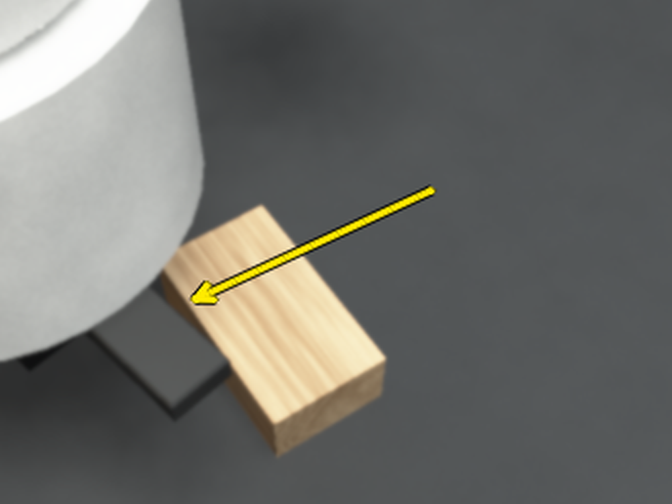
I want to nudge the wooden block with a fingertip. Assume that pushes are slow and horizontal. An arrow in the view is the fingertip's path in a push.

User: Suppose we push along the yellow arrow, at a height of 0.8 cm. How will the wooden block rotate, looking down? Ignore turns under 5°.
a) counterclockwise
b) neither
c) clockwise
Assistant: a
